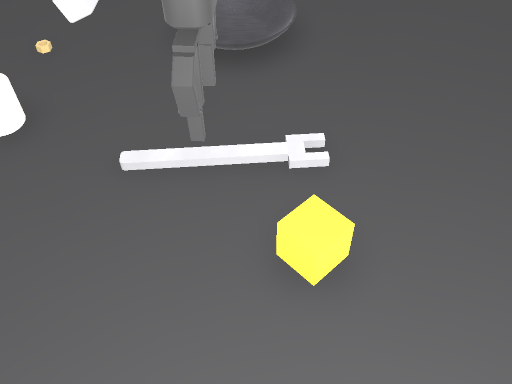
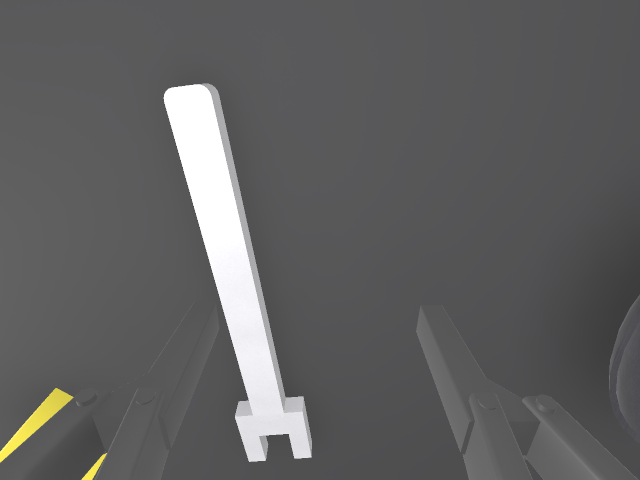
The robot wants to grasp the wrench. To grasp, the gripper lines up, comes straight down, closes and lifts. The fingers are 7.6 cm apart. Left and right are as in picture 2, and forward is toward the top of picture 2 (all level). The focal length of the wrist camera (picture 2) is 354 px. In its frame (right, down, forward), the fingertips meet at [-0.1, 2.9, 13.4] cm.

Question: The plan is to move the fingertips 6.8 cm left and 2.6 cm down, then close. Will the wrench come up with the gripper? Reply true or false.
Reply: false
